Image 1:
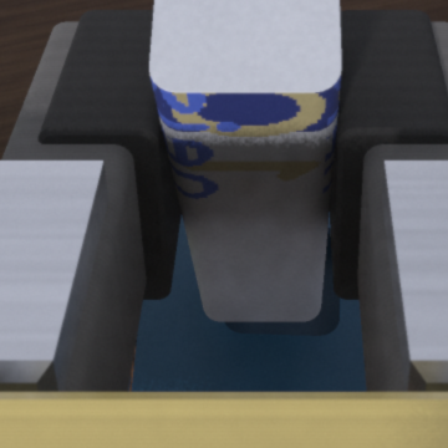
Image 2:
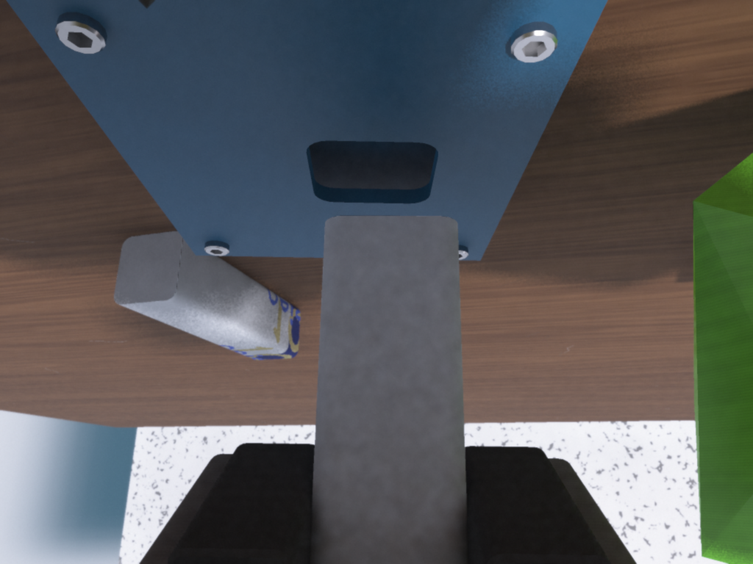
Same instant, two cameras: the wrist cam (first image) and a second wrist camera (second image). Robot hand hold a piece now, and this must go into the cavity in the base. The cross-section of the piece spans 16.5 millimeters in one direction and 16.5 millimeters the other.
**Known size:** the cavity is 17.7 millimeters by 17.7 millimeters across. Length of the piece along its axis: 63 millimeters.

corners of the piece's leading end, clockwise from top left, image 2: x=322, y=215, x=460, y=215, x=447, y=264, x=334, y=263
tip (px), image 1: x=262, y=265
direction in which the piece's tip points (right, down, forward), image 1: [0.00, 0.48, 0.87]
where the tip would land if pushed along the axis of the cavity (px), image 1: x=264, y=292
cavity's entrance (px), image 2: x=372, y=175
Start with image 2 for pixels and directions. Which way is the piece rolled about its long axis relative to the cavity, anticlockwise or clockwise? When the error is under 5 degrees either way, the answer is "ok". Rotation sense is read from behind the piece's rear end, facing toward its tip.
ok
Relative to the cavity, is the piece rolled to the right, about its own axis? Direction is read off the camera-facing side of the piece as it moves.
no
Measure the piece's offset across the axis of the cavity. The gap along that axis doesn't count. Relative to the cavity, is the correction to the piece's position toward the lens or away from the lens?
Away from the lens
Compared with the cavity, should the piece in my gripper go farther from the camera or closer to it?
It should go farther from the camera.
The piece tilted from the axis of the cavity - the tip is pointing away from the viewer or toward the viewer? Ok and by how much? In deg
0 degrees
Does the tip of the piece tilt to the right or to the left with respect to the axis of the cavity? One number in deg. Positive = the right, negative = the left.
0
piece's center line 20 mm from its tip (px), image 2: x=389, y=392
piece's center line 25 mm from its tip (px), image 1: x=258, y=191
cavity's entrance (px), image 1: x=282, y=278
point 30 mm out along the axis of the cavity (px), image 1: x=281, y=196
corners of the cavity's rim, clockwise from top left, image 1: x=228, y=222, x=340, y=226, x=340, y=336, x=221, y=332
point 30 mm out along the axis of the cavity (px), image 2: x=368, y=384
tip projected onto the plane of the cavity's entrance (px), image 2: x=391, y=167
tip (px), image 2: x=391, y=242
